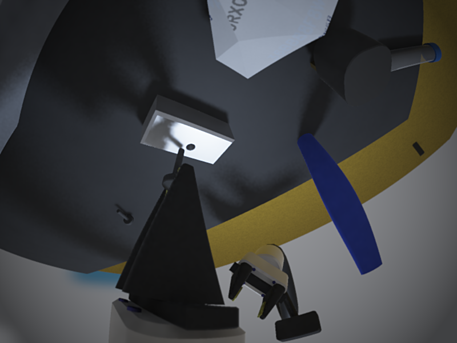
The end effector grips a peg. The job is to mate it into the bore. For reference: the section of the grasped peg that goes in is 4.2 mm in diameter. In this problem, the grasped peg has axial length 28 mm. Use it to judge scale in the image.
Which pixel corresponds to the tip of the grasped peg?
[181, 150]
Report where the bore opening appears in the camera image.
[190, 147]
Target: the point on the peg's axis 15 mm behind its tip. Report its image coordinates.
[177, 168]
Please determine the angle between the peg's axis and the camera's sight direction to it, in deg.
47°
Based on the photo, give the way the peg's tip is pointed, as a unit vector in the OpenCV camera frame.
[0.02, -0.78, 0.62]
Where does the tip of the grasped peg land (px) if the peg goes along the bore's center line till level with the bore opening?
[181, 147]
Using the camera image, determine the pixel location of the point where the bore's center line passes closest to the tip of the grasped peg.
[191, 149]
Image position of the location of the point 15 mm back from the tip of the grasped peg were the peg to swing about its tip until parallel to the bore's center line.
[183, 168]
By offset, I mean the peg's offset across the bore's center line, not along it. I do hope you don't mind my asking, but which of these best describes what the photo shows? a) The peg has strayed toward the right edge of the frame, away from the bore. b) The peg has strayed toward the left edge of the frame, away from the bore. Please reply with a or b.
b
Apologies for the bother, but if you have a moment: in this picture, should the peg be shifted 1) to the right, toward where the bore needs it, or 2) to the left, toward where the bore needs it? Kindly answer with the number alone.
1
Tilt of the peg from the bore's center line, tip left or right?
right
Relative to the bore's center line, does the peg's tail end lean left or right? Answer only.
left
